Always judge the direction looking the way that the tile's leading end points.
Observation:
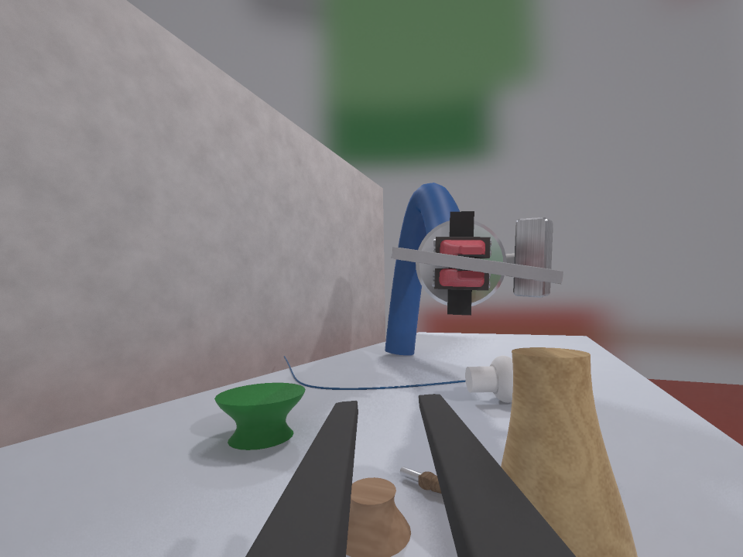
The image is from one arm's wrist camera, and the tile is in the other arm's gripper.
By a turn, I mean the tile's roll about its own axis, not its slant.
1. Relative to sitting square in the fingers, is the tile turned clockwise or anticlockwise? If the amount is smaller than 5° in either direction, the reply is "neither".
anticlockwise

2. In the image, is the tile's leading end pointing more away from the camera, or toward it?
toward
